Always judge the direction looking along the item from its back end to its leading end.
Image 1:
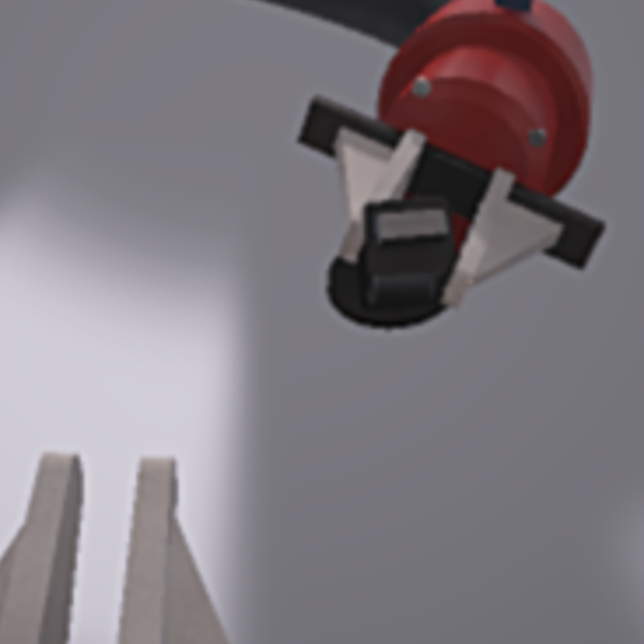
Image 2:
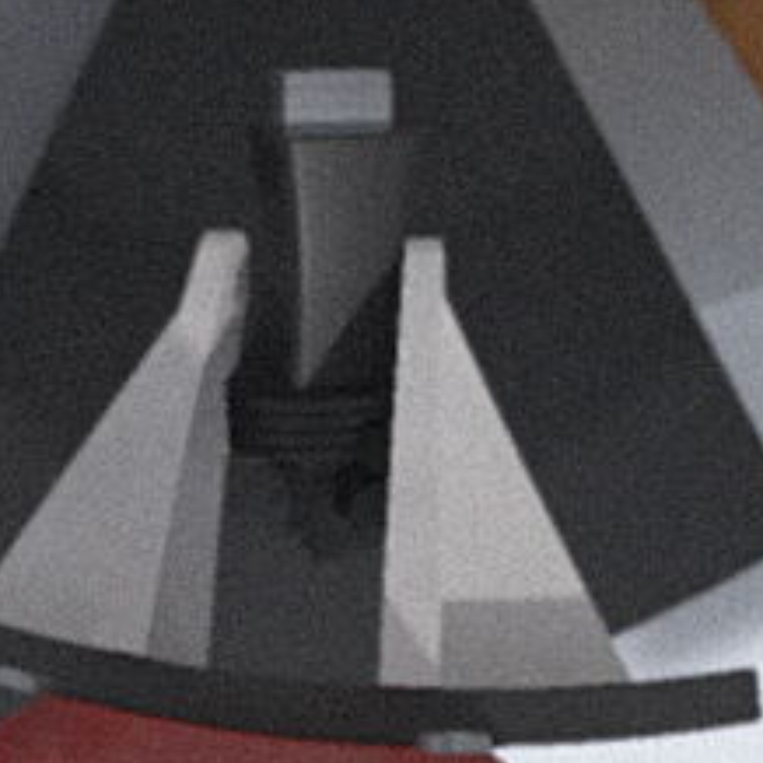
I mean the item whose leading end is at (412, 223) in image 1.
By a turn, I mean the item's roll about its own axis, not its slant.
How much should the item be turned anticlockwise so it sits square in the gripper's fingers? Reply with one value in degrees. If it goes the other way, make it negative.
31

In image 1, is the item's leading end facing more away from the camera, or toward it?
Toward
